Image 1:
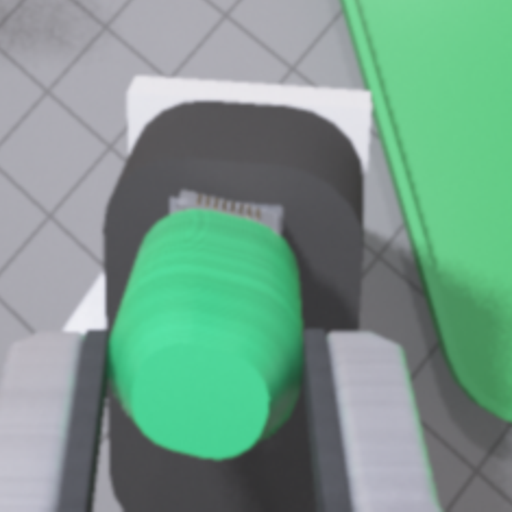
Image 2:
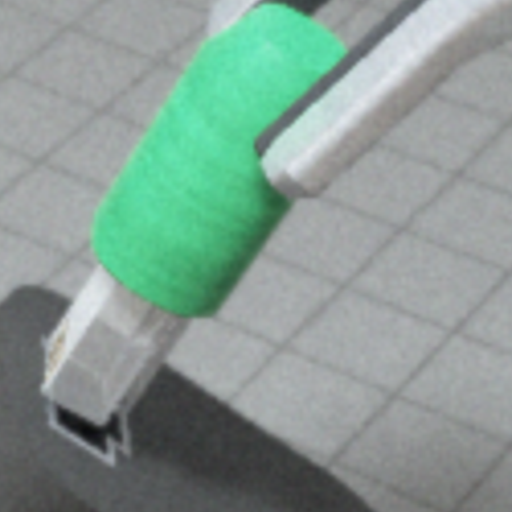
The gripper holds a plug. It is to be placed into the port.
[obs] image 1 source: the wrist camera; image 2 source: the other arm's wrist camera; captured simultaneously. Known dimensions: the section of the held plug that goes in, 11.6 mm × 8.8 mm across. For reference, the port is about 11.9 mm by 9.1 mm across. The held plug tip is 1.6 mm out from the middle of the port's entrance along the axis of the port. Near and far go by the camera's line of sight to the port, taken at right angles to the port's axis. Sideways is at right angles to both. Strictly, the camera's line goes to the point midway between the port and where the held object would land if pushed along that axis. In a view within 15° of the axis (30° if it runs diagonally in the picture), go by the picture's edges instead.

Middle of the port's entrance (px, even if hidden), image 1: (225, 233)
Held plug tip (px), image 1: (223, 226)
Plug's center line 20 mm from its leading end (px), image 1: (213, 296)
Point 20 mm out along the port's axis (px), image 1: (200, 337)
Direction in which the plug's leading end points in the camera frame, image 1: [0.06, -0.12, 0.99]
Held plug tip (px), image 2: (75, 382)
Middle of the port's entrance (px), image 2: (78, 401)
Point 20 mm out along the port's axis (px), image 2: (221, 272)
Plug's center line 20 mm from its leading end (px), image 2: (182, 222)
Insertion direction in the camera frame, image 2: [-0.59, 0.55, 0.59]
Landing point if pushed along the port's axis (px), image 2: (64, 392)
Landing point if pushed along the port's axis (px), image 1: (224, 219)
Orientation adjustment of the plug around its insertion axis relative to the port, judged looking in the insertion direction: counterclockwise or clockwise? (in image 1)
counterclockwise
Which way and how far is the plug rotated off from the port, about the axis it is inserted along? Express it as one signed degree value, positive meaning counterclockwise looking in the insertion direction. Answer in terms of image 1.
-11°
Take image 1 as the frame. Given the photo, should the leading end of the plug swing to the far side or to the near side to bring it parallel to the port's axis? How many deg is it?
Near side, 12°
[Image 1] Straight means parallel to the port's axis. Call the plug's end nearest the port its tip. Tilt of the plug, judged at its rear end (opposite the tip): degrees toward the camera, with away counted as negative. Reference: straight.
12°
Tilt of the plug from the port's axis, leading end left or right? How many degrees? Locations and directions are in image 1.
Left, 2°
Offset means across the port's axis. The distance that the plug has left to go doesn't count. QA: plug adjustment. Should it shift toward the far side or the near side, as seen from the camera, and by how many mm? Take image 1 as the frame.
Far side, 1.9 mm
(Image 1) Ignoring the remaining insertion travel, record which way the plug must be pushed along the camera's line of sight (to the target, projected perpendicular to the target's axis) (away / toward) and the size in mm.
Away, 1.9 mm
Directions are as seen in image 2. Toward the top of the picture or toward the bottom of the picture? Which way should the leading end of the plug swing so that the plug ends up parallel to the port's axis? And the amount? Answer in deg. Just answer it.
Up, 12°
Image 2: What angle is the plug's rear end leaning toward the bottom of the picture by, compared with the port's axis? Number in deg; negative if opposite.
-12
